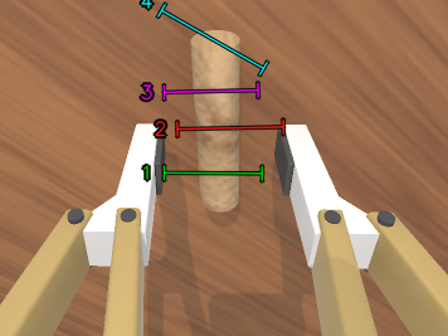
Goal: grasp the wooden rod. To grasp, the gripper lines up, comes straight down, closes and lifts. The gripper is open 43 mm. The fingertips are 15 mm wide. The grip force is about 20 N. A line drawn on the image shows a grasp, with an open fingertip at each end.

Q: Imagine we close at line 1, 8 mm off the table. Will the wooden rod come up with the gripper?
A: Yes.
